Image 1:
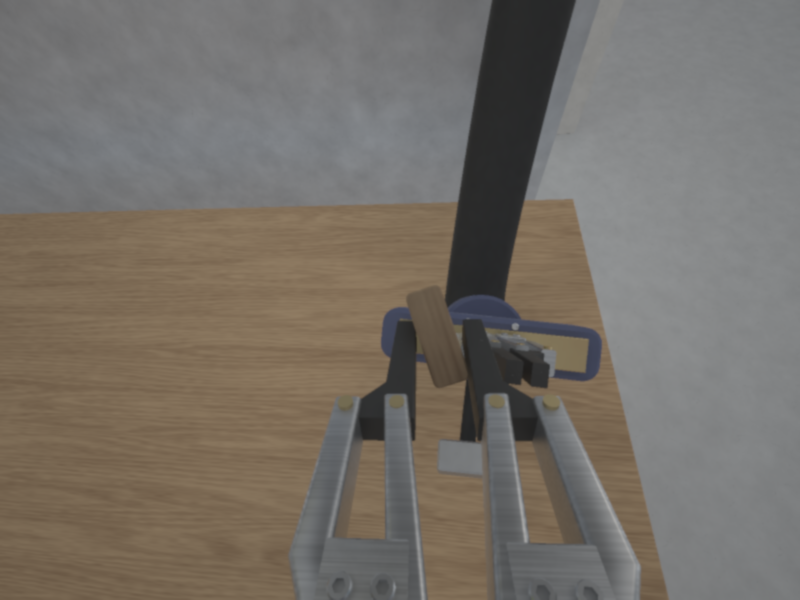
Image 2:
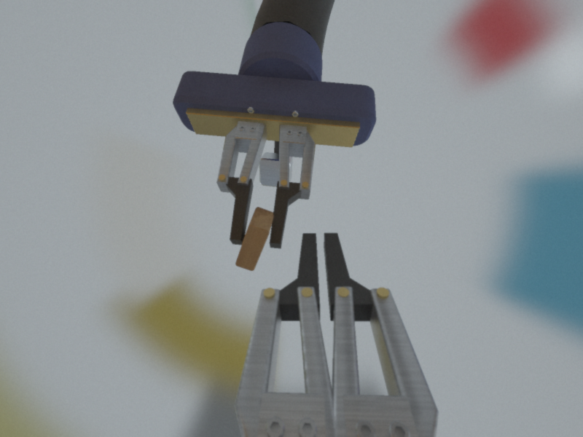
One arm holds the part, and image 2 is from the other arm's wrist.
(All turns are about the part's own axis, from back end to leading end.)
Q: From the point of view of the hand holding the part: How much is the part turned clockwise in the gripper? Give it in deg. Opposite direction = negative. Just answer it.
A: -17
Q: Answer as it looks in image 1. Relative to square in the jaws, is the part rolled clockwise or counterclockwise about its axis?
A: counterclockwise
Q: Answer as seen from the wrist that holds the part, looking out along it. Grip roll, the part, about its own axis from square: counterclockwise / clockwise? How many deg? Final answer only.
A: counterclockwise, 17°
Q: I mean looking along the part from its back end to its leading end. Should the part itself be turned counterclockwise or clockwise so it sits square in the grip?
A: clockwise
